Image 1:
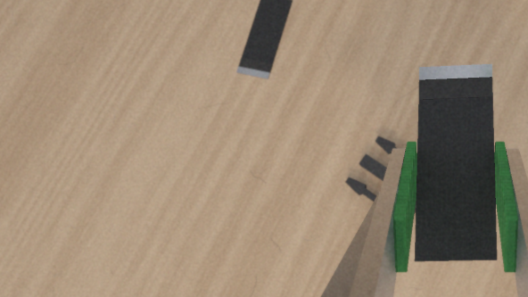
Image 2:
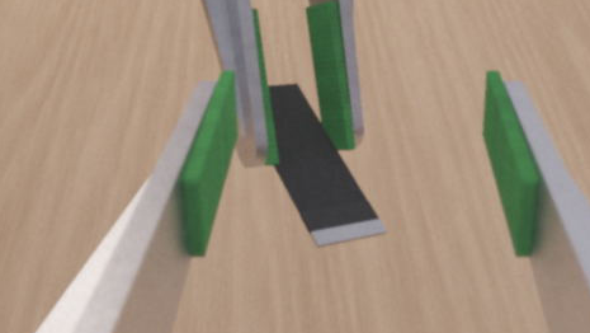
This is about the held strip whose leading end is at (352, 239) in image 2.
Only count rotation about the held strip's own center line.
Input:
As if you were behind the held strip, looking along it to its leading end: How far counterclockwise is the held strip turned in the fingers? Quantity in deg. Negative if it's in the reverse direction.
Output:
+5
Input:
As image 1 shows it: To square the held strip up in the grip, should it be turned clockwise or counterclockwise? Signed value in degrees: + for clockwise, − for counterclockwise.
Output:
+5
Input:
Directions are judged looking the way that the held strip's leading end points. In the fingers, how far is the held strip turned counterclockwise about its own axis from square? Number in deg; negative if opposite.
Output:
+5
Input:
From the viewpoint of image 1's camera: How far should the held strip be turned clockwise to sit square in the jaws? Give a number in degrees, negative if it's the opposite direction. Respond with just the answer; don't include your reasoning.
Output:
+5
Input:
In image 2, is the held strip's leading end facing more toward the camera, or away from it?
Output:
toward
